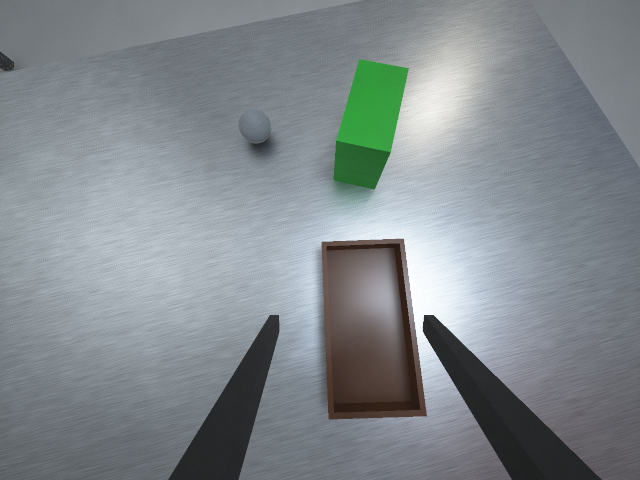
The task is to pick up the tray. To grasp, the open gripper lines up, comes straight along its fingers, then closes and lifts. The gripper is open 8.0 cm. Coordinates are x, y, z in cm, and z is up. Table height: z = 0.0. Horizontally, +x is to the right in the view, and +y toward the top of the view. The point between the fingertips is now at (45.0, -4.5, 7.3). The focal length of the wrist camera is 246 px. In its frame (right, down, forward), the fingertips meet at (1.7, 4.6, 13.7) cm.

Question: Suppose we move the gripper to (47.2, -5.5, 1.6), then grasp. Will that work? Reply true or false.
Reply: true

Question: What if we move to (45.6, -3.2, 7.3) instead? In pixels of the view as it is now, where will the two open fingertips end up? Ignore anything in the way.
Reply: (291, 299) and (432, 299)

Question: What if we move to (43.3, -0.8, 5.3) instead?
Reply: (261, 263) and (379, 263)
